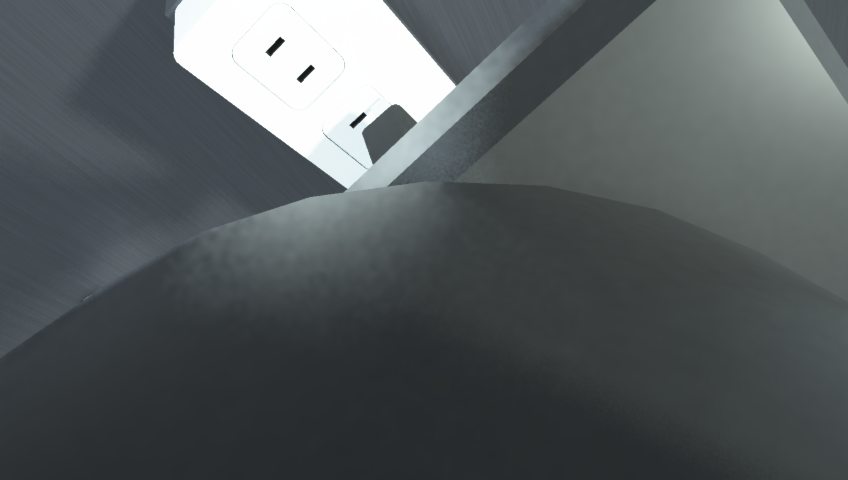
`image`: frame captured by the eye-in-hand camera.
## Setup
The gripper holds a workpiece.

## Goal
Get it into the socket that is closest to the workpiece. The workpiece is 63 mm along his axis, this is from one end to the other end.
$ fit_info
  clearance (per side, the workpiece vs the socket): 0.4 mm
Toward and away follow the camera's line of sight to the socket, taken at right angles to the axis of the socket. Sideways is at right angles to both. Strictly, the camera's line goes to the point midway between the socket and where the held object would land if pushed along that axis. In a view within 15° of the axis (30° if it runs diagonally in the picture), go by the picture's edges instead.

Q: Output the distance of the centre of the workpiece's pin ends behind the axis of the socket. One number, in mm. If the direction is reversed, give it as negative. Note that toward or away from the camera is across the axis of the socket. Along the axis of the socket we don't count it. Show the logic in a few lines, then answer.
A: Tip at (389, 113), socket at (369, 130)
Gap along the axis ≈ 1.5 mm
Pushed straight in, it lands at (388, 111)
Its miss has a component of 7.4 px toward the viewer
Scale that way ≈ 2.41 px/mm
Offset = 7.4 / 2.41 = 3.1 mm
=> -3.1

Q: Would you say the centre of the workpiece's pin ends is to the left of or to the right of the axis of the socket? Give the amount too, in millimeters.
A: right, 9.3 mm
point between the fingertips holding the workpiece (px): (428, 199)
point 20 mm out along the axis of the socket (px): (384, 159)
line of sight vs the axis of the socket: 32°
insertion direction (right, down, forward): [-0.33, -0.62, 0.71]
